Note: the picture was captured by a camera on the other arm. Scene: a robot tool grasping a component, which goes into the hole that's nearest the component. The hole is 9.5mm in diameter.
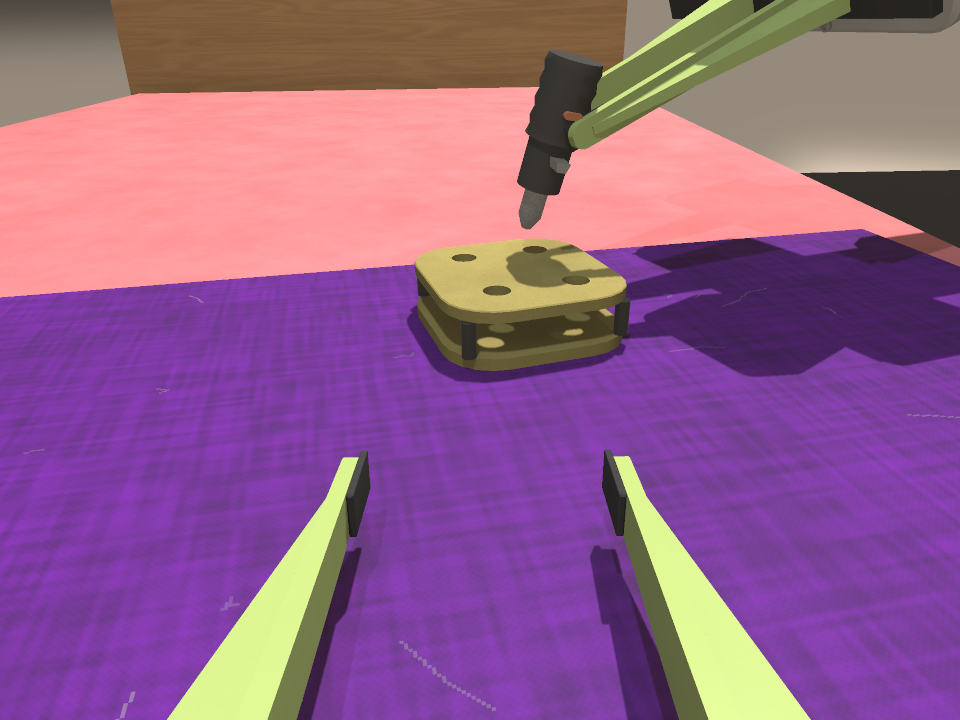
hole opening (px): (534, 249)
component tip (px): (526, 227)
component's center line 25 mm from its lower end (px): (544, 164)
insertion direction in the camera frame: [0.01, 0.90, 0.45]
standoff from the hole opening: 9.0 mm
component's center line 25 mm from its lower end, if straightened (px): (527, 160)
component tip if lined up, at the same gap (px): (535, 226)
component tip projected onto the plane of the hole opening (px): (525, 250)

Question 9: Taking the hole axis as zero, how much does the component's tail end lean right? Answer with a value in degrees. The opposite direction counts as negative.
15

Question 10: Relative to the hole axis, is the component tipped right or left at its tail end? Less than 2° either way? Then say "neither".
right

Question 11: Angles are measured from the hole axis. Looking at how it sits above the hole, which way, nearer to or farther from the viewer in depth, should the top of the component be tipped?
Away from the viewer

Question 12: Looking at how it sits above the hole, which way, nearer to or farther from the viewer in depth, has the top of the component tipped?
Toward the viewer

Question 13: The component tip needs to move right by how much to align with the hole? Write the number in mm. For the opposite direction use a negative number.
3.6

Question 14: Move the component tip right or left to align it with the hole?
right

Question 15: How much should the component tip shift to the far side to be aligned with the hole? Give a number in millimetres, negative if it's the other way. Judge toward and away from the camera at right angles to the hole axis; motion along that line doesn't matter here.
0.8
